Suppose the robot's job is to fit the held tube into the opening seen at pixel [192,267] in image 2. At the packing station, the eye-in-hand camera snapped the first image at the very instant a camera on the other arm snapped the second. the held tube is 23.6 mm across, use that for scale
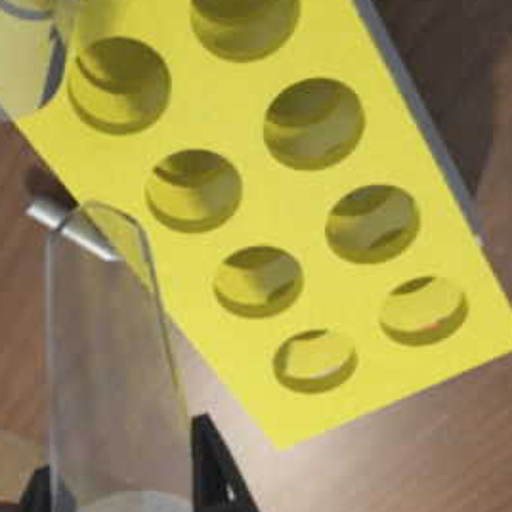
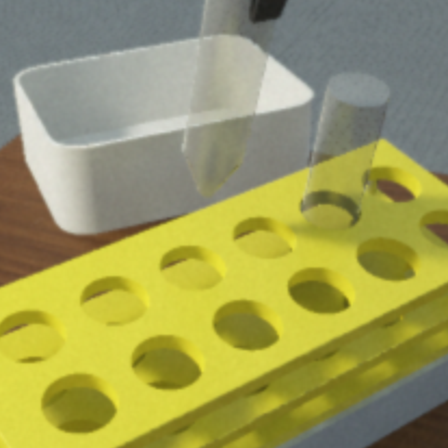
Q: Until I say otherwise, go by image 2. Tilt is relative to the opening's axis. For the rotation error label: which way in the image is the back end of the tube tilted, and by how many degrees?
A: Right, 3°
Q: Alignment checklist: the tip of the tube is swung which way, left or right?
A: left
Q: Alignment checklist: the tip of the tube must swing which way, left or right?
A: right
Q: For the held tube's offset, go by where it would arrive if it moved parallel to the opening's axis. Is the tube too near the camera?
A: No
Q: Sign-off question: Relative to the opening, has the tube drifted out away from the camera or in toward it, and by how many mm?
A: Out away from the camera, 26.2 mm
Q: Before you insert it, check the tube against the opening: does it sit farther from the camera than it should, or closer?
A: Farther
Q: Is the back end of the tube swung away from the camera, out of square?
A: No
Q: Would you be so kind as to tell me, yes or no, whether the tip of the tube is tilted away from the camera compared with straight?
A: Yes
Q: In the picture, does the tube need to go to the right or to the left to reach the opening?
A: It needs to go to the left.
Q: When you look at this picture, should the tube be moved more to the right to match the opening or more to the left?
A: left
